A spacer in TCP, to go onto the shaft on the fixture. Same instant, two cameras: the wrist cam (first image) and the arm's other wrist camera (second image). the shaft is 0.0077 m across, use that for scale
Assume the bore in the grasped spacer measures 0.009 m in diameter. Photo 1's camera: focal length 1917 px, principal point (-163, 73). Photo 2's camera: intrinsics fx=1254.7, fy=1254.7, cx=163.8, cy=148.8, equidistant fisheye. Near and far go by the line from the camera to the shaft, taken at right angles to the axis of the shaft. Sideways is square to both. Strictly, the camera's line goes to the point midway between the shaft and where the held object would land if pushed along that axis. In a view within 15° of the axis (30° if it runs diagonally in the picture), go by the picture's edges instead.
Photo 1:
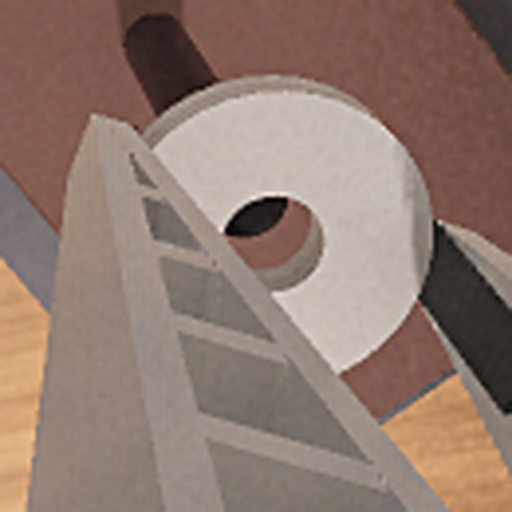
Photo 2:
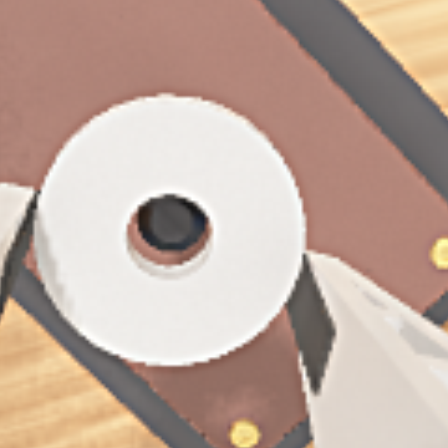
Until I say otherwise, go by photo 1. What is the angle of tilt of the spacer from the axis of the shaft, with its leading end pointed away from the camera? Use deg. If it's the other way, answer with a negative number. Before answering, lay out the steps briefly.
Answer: If it were straight, the spacer would be seen about 24° from end-on
It's seen about 24° from end-on
Its rear end leans 24 - 24 = 0°
=> 0
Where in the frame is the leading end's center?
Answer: (260, 223)
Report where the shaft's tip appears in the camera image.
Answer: (249, 204)
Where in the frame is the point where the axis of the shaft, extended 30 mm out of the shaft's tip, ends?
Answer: (331, 343)
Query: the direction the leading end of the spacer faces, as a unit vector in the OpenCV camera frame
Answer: [0.00, -0.28, 0.96]
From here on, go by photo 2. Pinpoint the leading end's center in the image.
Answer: (169, 225)
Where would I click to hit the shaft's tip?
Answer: (171, 222)
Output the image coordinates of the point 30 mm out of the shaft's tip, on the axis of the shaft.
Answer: (173, 305)
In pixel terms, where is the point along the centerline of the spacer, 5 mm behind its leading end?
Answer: (169, 237)
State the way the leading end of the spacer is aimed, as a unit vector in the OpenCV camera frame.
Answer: [0.00, -0.18, 0.98]
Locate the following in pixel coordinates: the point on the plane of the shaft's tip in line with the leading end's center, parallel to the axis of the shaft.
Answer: (169, 217)
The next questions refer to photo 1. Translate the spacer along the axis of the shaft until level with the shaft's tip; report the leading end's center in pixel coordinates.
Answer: (252, 210)
